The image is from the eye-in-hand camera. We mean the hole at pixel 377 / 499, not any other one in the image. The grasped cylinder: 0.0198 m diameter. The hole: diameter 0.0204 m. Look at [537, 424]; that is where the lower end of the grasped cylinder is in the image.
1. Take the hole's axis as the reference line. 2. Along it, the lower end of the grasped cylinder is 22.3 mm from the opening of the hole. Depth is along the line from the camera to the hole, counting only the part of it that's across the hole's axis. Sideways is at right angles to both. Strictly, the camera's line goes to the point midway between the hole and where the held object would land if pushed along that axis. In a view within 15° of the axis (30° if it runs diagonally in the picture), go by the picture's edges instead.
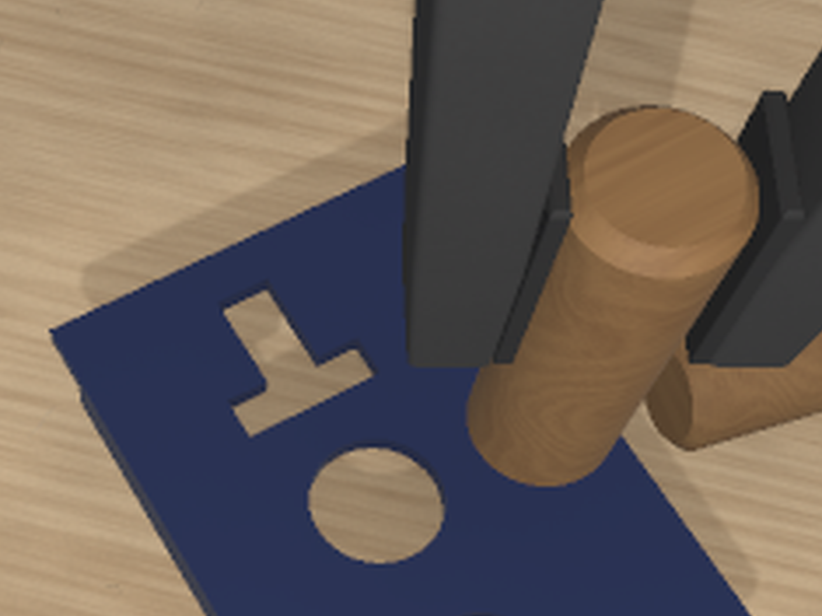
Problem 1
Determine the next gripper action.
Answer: Shift the grasped cylinder 17.2 mm left and 6.9 mm toward the camera. Then push it straight in.
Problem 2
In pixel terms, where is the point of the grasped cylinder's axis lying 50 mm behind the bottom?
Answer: [662, 183]
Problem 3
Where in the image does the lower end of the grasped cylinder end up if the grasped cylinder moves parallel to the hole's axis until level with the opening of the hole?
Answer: [501, 499]
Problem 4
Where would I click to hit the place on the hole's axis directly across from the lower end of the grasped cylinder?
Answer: [398, 425]
